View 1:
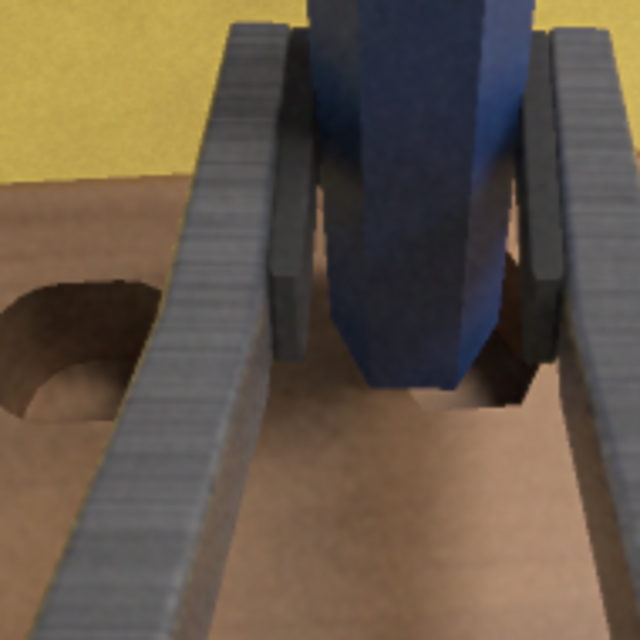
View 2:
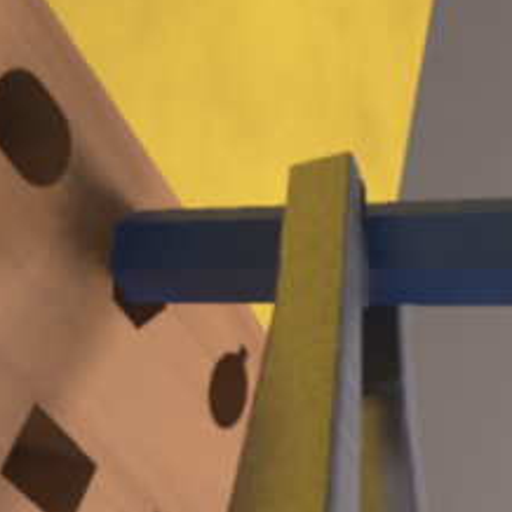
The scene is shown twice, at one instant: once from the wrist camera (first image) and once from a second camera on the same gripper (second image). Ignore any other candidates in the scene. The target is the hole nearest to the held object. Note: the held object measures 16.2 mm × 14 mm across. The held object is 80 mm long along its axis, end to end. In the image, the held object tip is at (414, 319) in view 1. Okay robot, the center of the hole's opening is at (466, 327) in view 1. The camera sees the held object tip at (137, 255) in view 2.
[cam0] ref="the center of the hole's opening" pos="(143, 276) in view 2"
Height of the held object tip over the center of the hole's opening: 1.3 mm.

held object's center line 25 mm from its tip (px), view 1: (416, 202)
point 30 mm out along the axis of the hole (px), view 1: (478, 193)
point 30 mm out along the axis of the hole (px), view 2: (298, 279)
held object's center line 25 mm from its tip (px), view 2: (268, 254)
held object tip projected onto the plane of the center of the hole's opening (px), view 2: (130, 255)
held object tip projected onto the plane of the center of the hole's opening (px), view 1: (414, 324)
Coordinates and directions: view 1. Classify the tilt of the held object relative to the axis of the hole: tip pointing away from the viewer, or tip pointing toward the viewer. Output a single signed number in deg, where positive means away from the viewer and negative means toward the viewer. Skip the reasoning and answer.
-1.3
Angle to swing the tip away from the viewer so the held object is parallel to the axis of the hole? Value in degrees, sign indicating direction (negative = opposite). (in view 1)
1.3
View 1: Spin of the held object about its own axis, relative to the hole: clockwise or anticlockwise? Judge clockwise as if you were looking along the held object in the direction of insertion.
clockwise
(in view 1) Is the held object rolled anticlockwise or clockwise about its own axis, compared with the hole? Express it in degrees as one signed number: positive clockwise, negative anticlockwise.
4.3
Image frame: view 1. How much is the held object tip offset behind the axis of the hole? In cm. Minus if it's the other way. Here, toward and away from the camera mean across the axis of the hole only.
0.0
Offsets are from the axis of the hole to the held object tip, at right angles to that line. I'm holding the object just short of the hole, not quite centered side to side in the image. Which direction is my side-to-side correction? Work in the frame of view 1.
Rightward.
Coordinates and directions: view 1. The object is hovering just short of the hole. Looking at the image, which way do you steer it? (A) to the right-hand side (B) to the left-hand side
A
